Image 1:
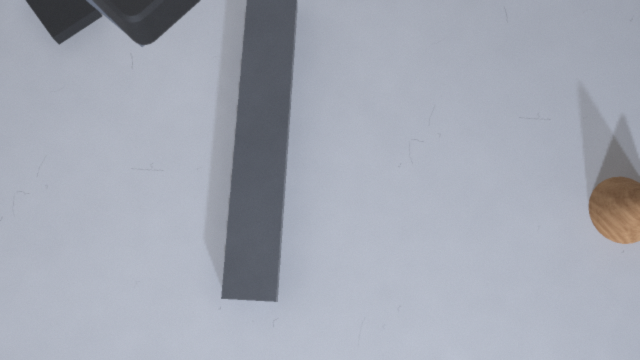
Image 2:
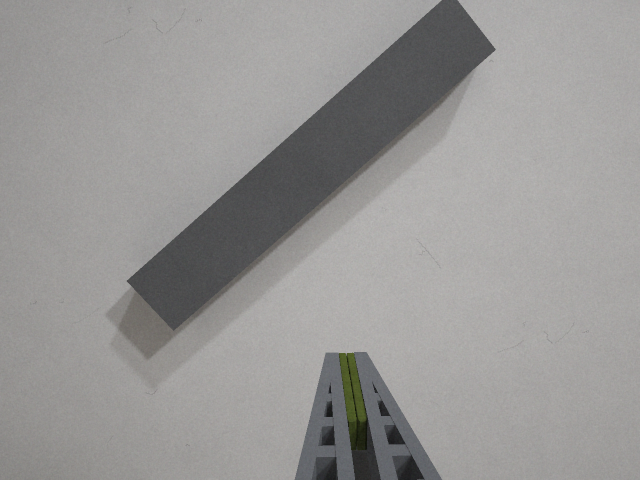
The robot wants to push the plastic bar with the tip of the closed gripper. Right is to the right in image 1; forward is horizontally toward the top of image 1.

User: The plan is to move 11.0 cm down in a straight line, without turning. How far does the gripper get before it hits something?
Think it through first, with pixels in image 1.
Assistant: Path of the gripper's tip: (145, 35) to (185, 98)
Height above the table: 10.3 cm to -0.8 cm
After 10.3 cm, a finger hits the table at (179, 91).
Answer: About 10.3 cm
